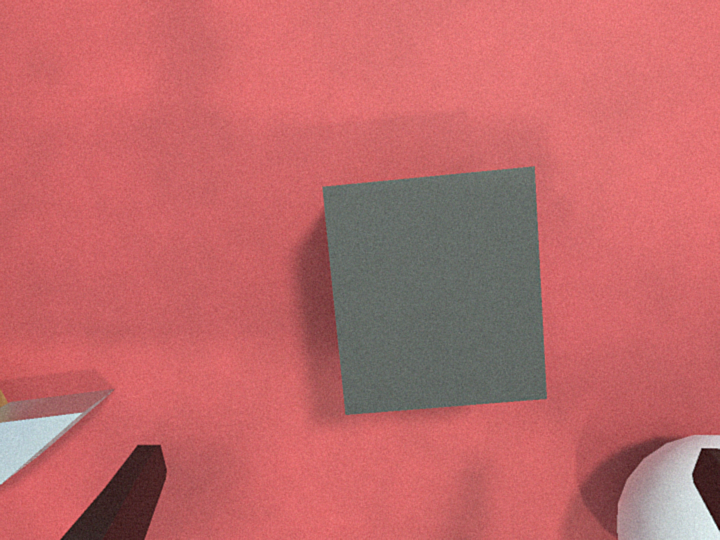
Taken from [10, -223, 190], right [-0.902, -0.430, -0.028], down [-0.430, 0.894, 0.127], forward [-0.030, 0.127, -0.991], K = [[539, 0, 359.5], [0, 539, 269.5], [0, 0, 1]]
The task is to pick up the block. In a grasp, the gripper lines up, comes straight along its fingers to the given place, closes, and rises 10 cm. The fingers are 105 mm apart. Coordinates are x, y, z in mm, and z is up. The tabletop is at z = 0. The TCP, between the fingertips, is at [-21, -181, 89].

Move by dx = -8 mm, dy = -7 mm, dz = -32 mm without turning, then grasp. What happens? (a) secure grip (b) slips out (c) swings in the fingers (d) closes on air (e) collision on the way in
d

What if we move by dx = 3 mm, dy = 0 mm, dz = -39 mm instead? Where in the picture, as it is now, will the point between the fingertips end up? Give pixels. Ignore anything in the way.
[404, 386]

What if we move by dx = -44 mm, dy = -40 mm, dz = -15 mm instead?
[684, 355]

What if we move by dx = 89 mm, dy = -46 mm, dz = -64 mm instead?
[209, 103]

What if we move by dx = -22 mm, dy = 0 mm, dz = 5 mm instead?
[533, 519]
